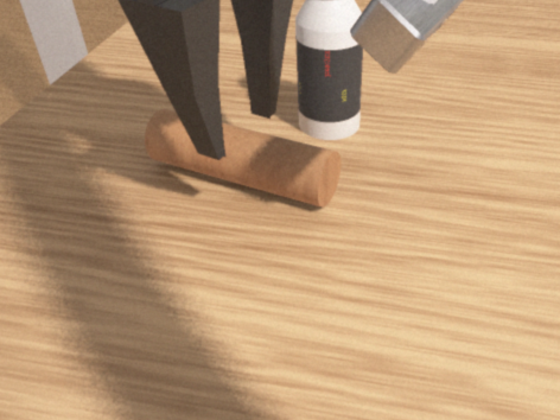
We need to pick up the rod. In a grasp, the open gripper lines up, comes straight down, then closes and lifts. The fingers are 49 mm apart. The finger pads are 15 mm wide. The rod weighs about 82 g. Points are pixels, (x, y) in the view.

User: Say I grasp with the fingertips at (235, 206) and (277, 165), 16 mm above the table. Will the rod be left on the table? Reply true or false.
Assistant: true
